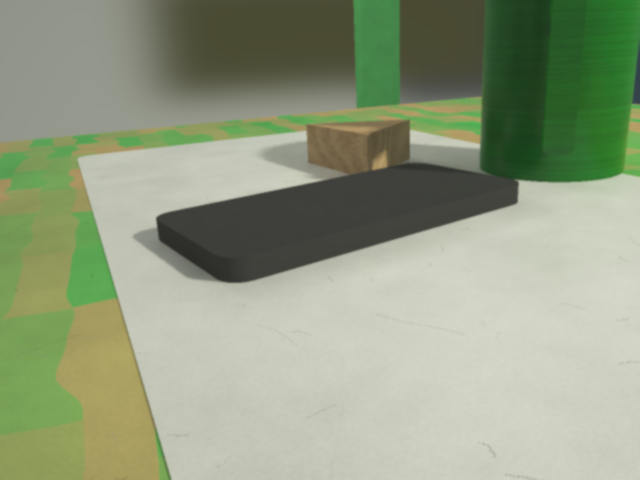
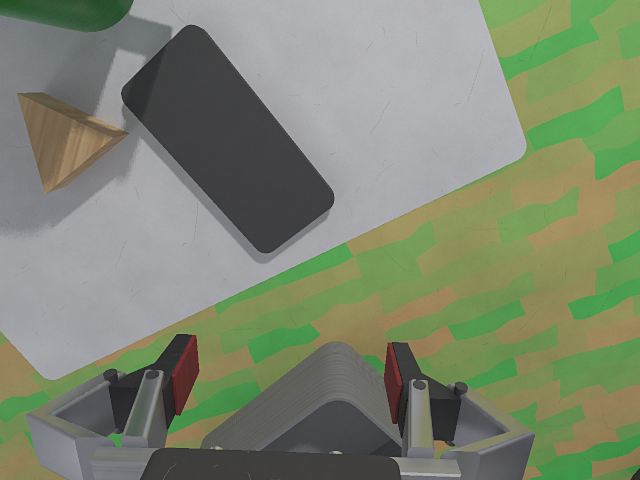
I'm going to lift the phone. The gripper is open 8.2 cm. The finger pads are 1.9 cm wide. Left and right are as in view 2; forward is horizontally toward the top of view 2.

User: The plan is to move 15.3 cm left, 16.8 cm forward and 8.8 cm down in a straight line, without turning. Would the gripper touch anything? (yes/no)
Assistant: yes
